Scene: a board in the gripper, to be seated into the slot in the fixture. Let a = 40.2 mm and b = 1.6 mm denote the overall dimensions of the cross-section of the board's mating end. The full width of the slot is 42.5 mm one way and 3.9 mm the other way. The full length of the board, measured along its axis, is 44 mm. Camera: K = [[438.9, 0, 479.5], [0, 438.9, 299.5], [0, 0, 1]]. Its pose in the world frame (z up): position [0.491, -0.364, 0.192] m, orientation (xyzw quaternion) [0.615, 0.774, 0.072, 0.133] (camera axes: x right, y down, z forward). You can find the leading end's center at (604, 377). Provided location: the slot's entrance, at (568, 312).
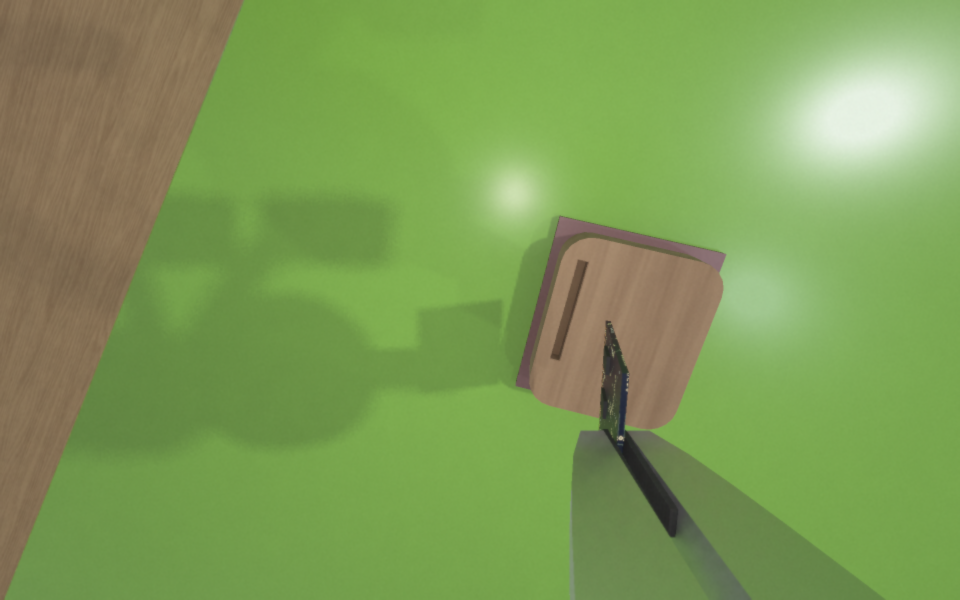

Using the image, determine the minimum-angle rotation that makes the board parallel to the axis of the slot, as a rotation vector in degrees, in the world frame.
[-4, 2, 0]
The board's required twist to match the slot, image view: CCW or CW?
CW
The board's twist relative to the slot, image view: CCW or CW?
CCW
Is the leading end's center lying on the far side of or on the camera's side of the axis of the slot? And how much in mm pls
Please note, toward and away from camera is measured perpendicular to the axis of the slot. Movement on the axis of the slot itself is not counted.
far side, 15.5 mm
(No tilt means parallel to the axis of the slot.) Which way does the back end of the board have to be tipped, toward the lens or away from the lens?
Away from the lens
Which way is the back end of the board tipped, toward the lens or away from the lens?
Toward the lens
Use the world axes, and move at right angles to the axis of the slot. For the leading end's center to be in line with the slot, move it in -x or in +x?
-x
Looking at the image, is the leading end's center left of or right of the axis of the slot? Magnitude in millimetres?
right, 5.5 mm
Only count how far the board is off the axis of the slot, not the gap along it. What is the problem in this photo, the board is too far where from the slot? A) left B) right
B
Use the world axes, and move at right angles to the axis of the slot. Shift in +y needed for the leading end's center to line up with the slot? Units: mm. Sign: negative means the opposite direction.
-12.7
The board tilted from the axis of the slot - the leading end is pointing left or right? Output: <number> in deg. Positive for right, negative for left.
+3
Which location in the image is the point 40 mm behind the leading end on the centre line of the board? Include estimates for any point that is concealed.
(617, 441)
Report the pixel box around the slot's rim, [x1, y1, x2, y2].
[550, 260, 588, 360]
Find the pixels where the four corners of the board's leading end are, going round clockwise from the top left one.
(605, 320), (610, 321), (602, 431), (598, 431)
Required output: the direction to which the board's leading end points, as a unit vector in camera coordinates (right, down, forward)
[0.19, -0.23, 0.96]
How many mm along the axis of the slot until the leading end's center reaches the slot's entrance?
31.5 mm
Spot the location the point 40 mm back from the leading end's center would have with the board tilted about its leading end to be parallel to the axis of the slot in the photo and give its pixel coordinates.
(628, 448)
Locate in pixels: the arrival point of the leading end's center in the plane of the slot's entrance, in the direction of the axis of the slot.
(592, 343)
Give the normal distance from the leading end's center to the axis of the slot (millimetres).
16.5 mm
